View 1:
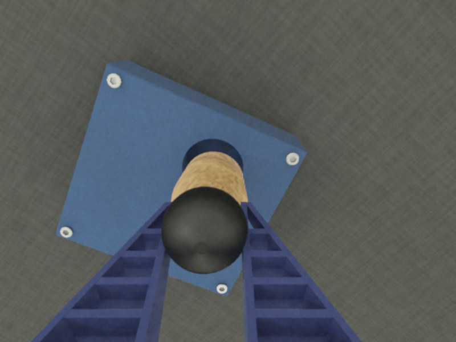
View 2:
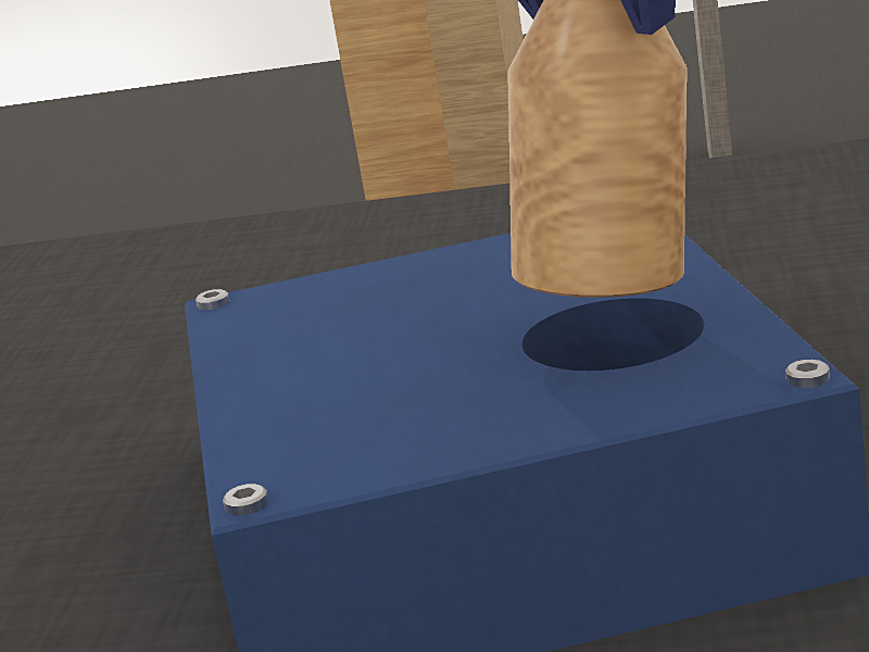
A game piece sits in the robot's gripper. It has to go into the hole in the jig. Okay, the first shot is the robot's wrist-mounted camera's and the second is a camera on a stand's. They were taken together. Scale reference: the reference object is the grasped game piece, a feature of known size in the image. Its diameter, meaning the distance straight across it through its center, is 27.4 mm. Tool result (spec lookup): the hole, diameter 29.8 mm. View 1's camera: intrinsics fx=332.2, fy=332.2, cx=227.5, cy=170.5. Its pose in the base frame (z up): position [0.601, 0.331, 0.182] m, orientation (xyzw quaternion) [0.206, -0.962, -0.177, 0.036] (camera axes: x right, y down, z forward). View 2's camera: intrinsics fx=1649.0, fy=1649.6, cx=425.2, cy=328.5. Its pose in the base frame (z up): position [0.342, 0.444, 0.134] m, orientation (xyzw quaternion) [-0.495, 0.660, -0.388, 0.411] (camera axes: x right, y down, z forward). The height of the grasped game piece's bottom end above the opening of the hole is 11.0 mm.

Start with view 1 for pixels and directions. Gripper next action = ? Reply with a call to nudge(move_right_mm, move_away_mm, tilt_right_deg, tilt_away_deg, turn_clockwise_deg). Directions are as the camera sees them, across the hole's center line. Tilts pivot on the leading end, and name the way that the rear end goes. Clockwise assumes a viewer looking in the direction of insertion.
nudge(-1.0, -2.0, 1, 9, 0)
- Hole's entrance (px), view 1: (212, 168)
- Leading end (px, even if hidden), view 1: (213, 181)
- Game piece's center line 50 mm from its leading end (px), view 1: (206, 220)
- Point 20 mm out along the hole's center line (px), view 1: (210, 184)
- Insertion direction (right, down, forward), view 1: [0.00, -0.36, 0.93]
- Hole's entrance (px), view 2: (612, 332)
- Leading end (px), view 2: (597, 275)
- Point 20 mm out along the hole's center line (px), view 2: (597, 217)
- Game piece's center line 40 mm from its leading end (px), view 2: (596, 21)
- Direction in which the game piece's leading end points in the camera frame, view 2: [0.03, 0.96, 0.29]
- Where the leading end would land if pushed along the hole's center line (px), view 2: (605, 338)
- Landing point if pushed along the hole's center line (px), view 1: (214, 172)
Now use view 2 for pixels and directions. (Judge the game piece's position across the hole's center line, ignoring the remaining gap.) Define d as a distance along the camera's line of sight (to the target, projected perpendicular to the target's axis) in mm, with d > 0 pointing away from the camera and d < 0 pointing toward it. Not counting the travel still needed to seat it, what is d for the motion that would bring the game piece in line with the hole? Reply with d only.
2
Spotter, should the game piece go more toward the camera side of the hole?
No
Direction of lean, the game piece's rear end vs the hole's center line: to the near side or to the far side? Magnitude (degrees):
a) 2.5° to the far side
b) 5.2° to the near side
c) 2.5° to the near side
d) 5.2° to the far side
d
